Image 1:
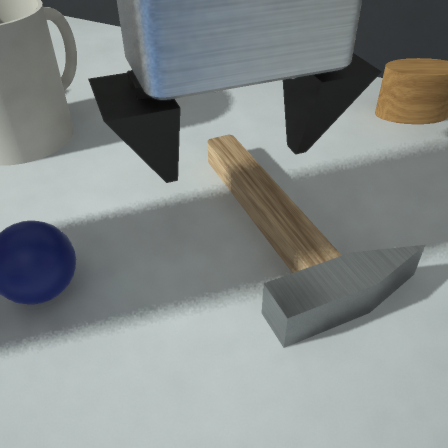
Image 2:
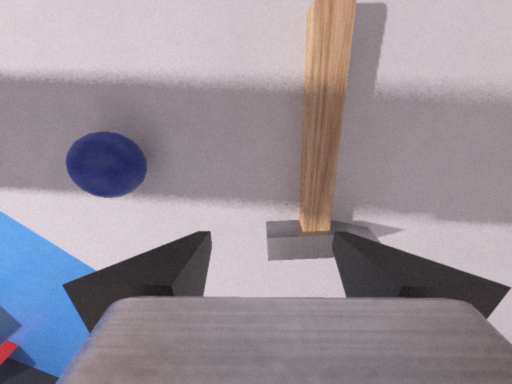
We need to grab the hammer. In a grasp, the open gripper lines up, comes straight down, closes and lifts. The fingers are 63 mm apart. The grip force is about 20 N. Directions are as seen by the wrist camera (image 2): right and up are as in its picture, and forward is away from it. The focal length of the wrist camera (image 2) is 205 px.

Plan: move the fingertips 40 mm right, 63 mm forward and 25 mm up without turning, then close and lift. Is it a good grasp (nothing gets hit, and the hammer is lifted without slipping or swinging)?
Yes
